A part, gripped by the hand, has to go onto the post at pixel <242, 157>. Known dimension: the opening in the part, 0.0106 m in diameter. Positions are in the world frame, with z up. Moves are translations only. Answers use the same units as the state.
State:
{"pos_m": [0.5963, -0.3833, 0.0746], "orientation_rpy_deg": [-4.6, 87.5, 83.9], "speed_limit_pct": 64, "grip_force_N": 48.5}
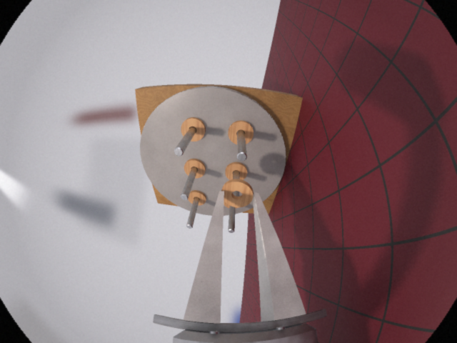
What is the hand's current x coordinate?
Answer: 0.5963 m

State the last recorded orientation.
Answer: [-4.6, 87.5, 83.9]
